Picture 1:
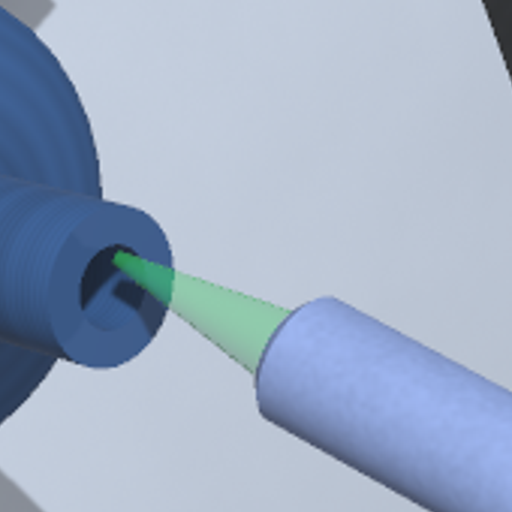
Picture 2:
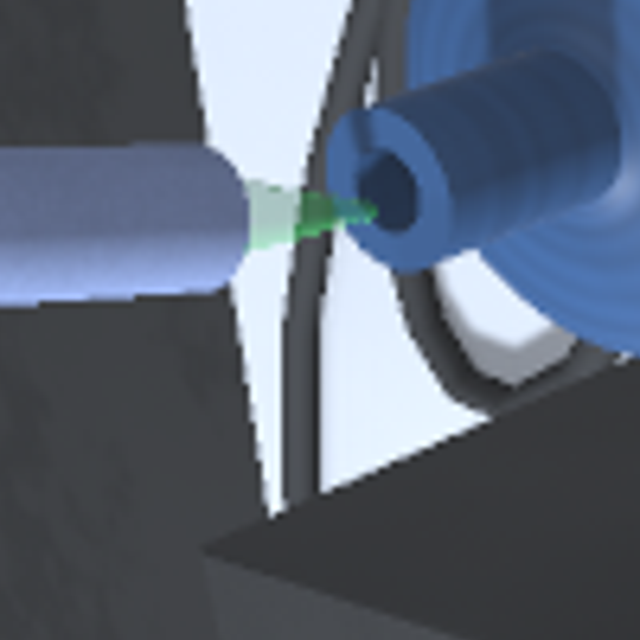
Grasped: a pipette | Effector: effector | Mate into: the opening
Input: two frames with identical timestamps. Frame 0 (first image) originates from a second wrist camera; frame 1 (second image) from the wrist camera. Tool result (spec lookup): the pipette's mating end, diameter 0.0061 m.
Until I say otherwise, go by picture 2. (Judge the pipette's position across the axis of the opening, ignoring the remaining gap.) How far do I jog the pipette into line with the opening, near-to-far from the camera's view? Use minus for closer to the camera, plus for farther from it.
-2.1 mm
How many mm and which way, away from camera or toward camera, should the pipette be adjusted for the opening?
2.1 mm toward the camera.
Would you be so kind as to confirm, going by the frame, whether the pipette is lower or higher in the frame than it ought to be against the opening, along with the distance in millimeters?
Lower, 1.1 mm
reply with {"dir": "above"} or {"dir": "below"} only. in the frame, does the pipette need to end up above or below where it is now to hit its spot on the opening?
{"dir": "above"}
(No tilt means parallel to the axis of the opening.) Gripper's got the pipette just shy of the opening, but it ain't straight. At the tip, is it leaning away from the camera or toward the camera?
Away
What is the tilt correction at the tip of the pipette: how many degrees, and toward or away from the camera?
10° toward the camera
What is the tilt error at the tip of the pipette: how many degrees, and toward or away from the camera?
10° away from the camera
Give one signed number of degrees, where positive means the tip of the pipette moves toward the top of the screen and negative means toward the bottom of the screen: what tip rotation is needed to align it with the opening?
12
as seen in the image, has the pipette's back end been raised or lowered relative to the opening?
it's been raised.
